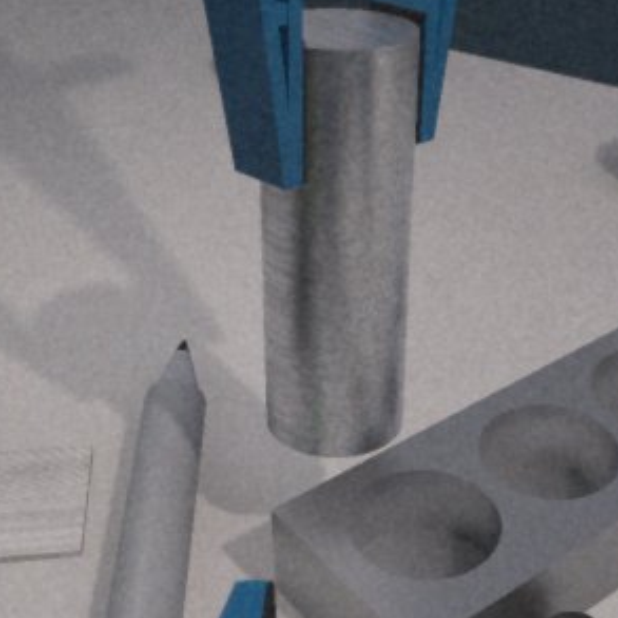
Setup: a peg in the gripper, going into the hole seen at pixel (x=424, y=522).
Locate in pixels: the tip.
(334, 418)

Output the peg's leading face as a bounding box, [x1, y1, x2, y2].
[266, 383, 402, 457]

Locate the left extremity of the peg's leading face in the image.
(267, 417)

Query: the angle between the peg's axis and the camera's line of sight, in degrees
57 deg

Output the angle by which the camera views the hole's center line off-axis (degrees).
45 deg

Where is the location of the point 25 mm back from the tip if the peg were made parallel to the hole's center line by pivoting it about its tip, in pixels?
(332, 309)

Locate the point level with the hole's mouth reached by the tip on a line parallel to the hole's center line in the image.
(335, 453)

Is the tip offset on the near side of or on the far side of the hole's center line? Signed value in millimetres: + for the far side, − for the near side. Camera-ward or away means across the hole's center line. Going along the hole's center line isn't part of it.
18.3

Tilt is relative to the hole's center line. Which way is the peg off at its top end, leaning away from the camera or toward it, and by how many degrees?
Away from the camera, 7°

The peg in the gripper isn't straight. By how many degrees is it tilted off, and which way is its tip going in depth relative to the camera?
7°, tip toward the camera
